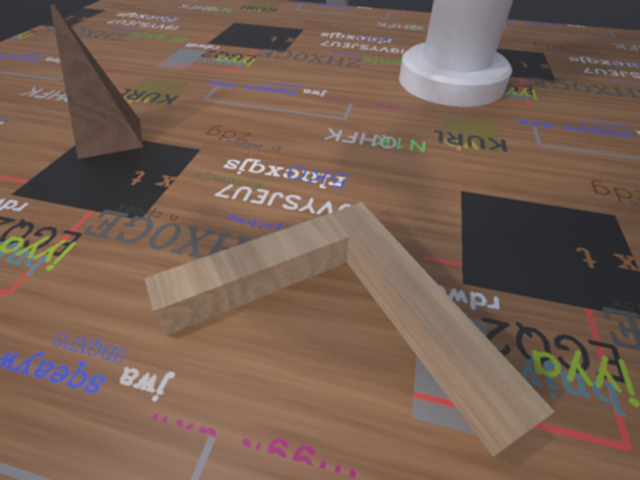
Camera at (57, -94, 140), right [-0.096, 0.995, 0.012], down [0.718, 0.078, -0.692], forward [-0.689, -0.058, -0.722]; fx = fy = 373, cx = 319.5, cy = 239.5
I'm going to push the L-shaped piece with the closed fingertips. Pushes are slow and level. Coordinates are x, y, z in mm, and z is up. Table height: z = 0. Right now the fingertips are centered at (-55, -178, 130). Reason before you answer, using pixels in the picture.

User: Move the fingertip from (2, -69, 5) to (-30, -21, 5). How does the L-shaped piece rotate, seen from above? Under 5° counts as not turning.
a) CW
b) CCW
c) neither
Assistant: Center of mass: (342, 288)
Path: (399, 394) to (515, 327)
Looking along the push, its line passes 48 mm right of the center of mass.
Pushing on the right turns it counterclockwise.
Answer: b
